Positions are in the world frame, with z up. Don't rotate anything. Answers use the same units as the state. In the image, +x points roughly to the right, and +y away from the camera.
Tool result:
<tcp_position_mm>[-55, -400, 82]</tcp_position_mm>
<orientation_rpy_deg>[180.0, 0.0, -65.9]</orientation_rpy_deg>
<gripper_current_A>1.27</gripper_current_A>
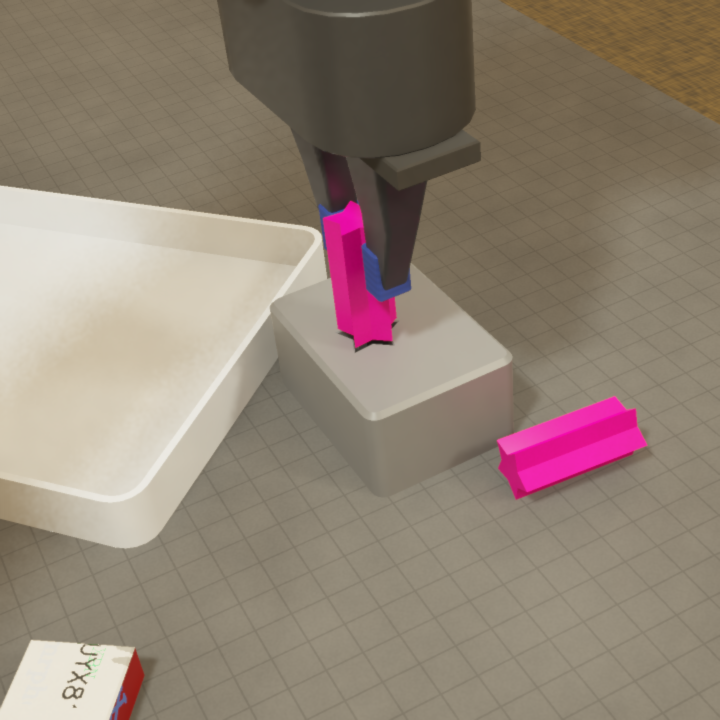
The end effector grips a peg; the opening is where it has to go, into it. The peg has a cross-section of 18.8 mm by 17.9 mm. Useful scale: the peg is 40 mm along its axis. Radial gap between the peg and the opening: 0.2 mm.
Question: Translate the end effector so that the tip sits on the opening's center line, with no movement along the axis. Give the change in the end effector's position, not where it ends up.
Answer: [0, 0, 0]

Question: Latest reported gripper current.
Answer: 1.27 A
